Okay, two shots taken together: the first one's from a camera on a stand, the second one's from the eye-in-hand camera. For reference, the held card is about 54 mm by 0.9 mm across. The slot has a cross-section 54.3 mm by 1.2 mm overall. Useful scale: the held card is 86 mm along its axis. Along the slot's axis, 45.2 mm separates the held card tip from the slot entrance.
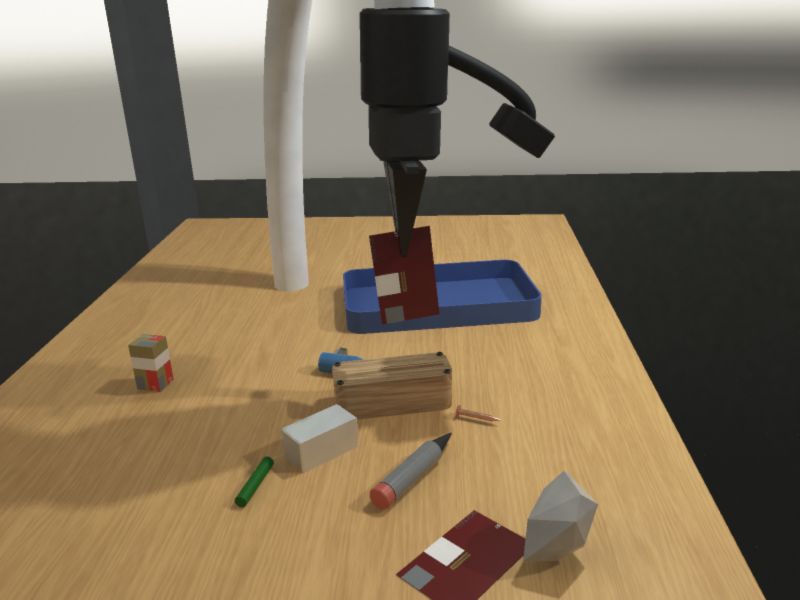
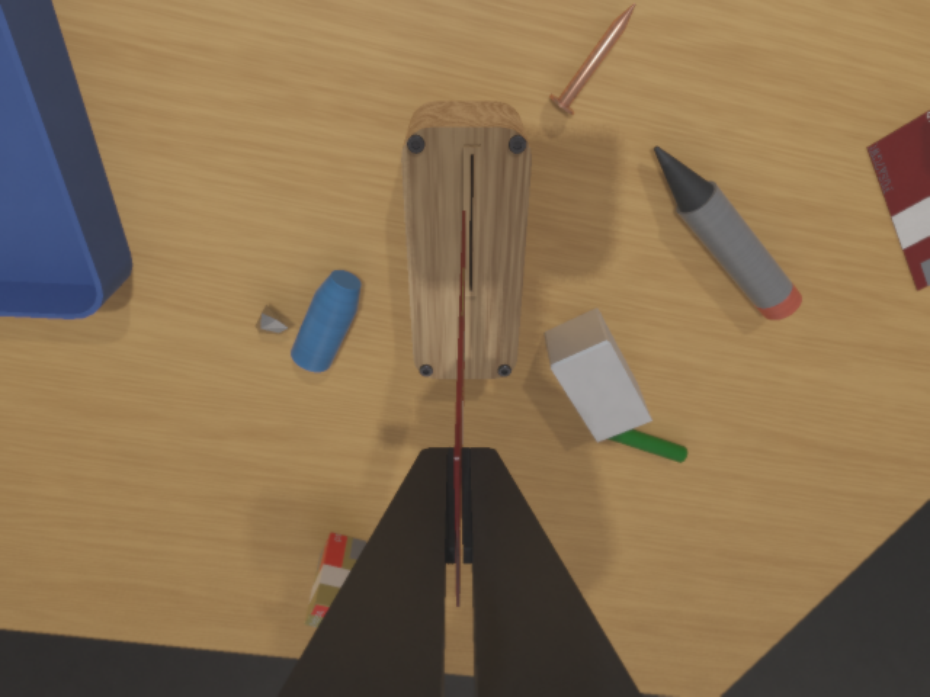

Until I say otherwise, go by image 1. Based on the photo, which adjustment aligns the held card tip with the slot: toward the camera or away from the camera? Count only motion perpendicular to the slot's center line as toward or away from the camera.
toward
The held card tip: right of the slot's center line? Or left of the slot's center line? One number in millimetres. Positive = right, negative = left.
-0.6
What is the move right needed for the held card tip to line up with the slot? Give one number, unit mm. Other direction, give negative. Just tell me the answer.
0.6
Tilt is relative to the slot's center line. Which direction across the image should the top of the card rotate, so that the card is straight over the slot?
Right
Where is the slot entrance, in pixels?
(412, 364)
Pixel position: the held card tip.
(410, 319)
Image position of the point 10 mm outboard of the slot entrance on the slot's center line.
(412, 354)
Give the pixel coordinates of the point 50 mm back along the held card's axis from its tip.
(404, 268)
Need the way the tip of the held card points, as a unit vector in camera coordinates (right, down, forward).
[0.12, 0.91, 0.40]
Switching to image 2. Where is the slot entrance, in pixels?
(471, 228)
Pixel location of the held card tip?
(463, 289)
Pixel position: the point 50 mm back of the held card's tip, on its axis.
(460, 409)
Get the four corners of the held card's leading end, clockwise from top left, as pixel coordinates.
(462, 214), (465, 214), (464, 351), (462, 351)
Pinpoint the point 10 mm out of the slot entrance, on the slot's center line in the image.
(471, 239)
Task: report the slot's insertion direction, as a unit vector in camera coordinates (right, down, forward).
[0.00, -0.59, 0.81]
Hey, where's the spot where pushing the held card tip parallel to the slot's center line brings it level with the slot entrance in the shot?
(463, 228)
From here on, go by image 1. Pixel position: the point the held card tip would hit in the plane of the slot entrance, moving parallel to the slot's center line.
(412, 362)
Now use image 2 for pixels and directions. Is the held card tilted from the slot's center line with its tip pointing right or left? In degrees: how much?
right, 1°
